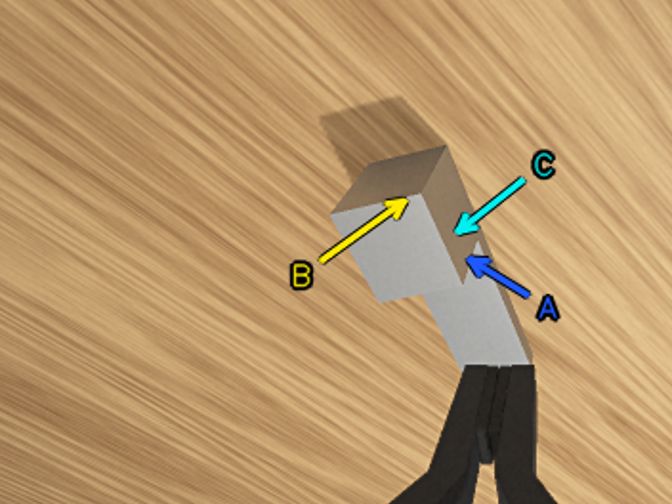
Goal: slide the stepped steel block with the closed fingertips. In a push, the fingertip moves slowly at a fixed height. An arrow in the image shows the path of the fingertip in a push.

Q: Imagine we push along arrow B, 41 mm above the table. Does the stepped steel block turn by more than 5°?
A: Yes
